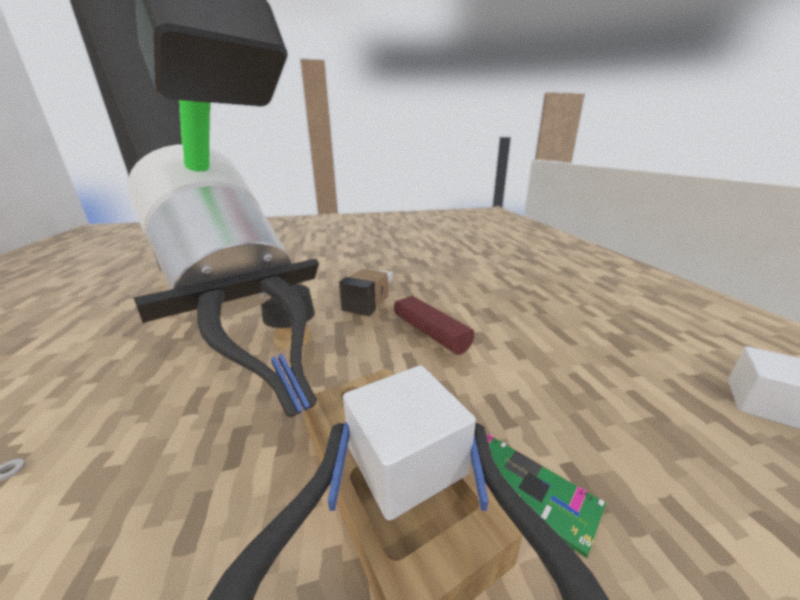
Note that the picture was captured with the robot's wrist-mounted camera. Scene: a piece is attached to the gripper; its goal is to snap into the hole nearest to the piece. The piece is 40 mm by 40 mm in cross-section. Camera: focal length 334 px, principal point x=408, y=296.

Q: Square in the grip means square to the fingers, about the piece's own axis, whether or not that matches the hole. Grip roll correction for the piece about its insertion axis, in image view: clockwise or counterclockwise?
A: clockwise
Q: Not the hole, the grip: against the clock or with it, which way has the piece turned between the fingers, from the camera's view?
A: against
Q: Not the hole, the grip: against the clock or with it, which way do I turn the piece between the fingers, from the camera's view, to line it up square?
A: with
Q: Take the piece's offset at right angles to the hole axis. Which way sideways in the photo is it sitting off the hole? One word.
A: left
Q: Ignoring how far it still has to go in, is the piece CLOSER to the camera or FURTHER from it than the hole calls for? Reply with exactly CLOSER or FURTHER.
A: FURTHER
